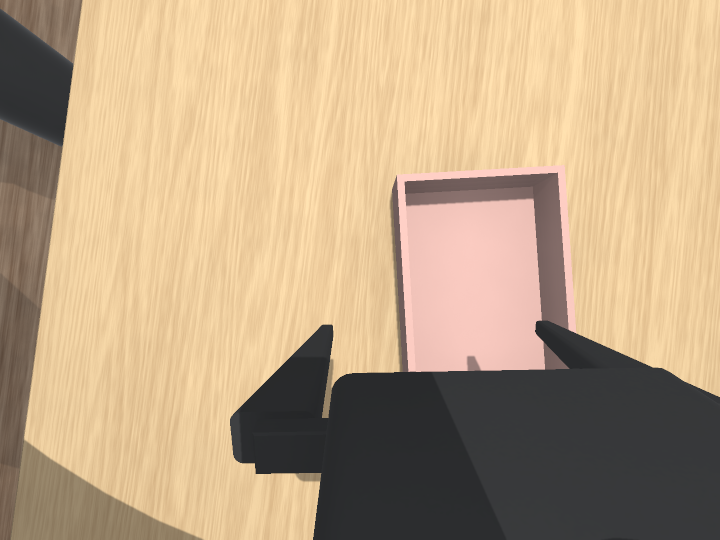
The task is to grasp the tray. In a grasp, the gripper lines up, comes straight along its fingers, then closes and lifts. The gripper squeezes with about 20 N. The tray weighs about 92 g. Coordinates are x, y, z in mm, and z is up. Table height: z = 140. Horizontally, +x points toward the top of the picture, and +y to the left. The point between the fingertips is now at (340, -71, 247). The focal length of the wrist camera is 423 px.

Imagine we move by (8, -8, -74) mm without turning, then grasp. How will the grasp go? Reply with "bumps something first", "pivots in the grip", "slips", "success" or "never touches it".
success

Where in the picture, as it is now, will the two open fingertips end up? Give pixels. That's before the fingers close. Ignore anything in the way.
(356, 300) and (495, 297)

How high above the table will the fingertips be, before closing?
34 mm
